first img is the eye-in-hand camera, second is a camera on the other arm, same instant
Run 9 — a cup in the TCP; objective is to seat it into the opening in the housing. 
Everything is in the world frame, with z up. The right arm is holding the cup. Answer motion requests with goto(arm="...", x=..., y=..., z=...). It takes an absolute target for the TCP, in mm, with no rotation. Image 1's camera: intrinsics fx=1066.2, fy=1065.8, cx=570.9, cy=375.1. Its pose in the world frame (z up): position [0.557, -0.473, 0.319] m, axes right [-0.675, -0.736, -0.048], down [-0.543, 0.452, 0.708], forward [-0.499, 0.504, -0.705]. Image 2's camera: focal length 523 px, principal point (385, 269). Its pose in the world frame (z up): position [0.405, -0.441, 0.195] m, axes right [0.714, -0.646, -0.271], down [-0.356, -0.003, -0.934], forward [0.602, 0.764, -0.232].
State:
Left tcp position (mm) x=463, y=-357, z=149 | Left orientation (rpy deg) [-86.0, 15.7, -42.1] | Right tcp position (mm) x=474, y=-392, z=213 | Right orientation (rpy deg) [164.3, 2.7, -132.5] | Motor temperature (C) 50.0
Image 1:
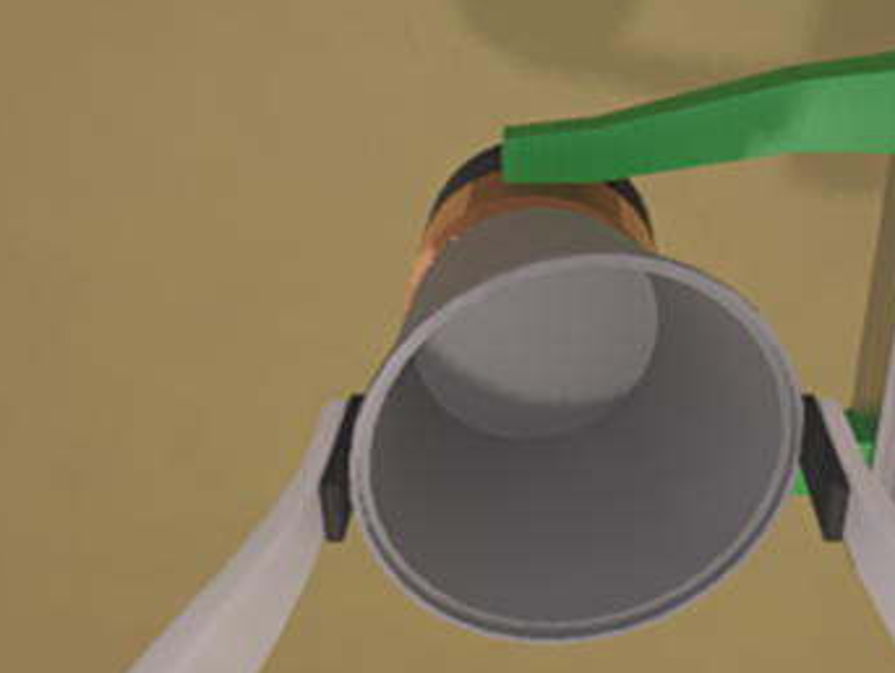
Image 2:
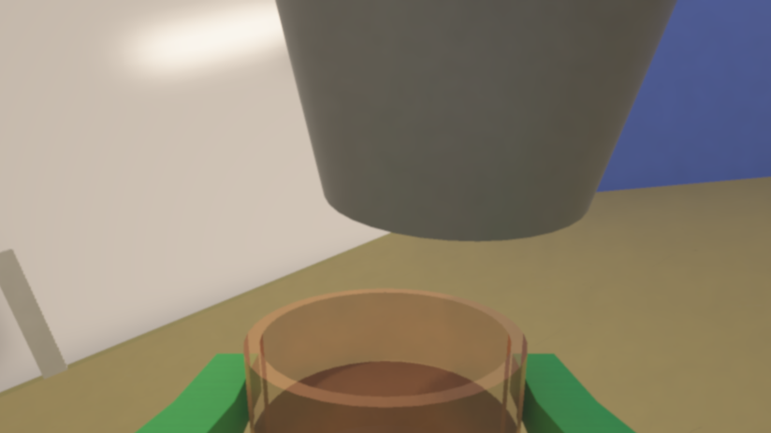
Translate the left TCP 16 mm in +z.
goto(arm="left", x=463, y=-357, z=165)
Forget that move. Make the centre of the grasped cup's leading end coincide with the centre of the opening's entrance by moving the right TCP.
goto(arm="right", x=462, y=-378, z=190)
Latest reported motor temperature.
50.0 C
